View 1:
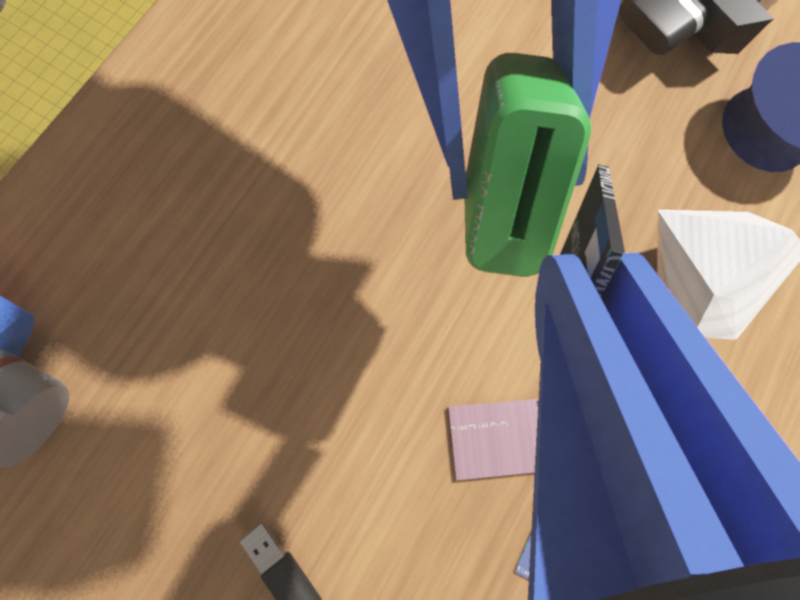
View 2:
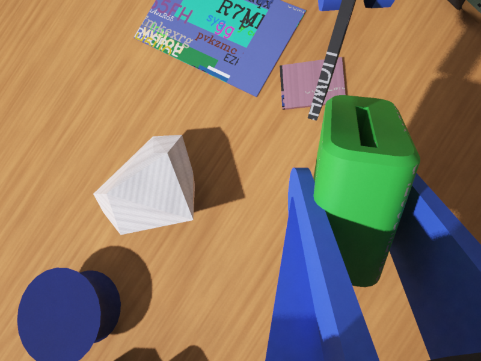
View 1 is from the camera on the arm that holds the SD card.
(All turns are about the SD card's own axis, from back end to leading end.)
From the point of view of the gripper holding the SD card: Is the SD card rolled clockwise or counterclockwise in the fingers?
clockwise
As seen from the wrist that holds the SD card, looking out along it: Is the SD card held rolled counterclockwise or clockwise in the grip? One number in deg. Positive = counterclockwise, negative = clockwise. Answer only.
-11.9
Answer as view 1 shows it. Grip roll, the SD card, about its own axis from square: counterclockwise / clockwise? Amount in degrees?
11.9 deg clockwise
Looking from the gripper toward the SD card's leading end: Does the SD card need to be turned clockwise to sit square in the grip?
no
